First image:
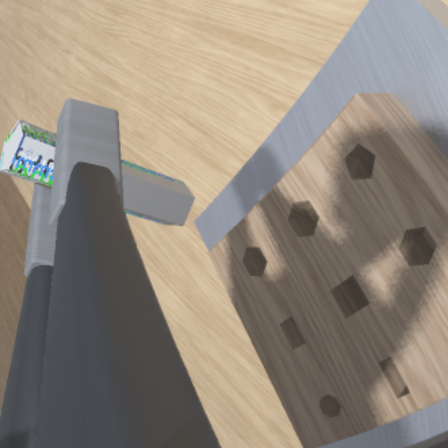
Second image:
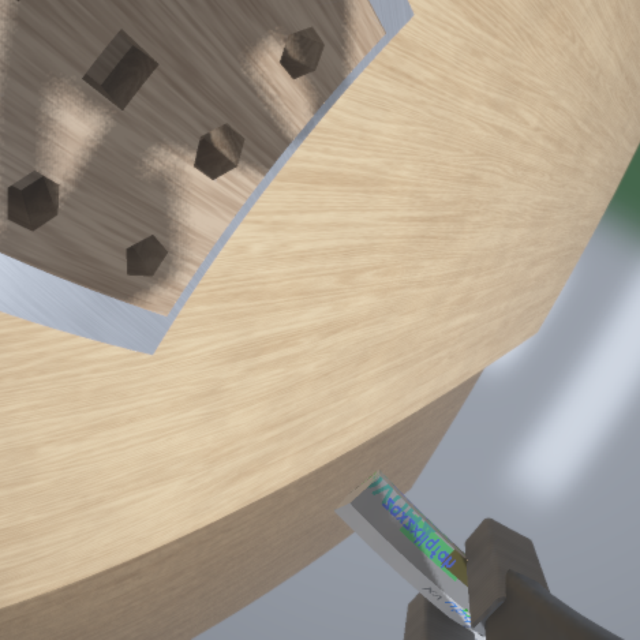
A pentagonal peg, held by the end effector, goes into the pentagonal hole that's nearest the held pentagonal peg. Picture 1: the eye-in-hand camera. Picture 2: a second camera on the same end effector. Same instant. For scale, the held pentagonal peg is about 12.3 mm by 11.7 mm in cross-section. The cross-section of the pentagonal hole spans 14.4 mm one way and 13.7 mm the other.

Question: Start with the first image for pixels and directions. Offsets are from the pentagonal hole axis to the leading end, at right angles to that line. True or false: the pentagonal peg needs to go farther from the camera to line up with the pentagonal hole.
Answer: False
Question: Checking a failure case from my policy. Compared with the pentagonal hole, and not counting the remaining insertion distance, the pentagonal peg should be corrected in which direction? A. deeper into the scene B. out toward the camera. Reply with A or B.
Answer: B
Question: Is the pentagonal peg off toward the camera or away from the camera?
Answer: away from the camera
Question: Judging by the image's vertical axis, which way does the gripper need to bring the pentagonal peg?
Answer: Up
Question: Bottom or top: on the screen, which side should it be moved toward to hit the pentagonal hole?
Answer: top
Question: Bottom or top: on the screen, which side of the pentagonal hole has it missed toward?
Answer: bottom
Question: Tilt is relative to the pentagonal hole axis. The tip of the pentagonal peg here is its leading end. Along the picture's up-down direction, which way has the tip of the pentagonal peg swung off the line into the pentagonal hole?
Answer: Downward
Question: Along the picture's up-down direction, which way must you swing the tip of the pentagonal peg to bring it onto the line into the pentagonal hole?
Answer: Upward
